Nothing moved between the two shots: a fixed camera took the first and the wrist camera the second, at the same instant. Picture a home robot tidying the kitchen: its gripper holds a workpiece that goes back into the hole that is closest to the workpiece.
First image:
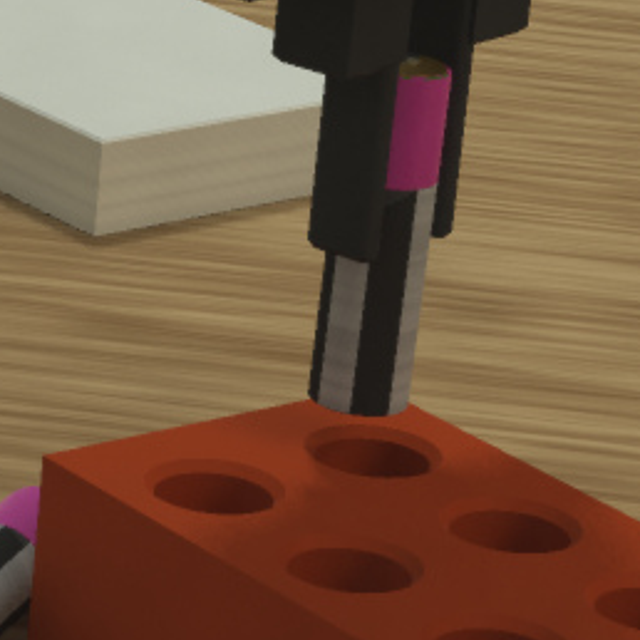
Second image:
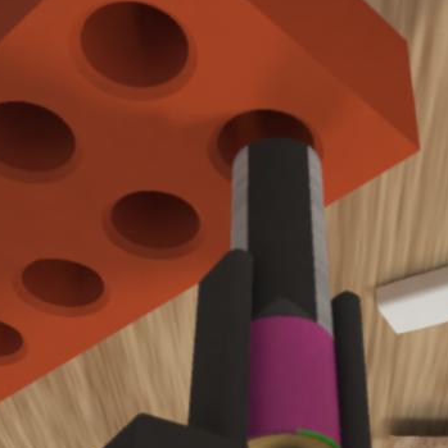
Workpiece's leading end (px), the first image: (357, 401)
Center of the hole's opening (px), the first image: (373, 450)
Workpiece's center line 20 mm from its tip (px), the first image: (374, 267)
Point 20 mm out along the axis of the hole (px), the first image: (387, 319)
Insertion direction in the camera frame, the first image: [-0.07, 0.95, 0.30]
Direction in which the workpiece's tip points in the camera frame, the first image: [-0.10, 0.96, 0.26]
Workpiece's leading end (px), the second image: (276, 166)
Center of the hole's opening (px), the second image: (265, 152)
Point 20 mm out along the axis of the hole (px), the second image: (260, 242)
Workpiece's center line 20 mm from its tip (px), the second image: (279, 265)
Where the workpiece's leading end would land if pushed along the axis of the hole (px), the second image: (278, 139)
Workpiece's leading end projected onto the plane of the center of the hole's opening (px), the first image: (353, 442)

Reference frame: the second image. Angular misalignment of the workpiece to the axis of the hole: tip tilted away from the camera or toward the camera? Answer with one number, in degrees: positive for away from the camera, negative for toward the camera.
-1

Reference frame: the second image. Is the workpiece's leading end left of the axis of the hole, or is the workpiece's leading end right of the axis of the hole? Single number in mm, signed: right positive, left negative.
+2.0

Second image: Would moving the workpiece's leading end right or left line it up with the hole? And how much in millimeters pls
2.0 mm left

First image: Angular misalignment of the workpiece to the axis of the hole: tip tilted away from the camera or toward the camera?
Toward

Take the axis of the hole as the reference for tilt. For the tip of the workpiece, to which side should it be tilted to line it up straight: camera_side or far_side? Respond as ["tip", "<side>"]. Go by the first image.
["tip", "far_side"]
